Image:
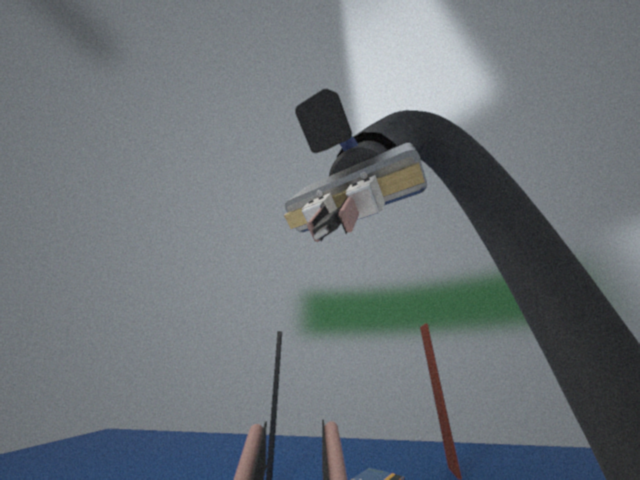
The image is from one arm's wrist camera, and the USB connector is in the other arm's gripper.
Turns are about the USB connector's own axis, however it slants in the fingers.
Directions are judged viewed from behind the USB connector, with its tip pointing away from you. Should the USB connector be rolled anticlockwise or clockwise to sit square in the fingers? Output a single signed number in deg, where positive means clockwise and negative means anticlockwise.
-14
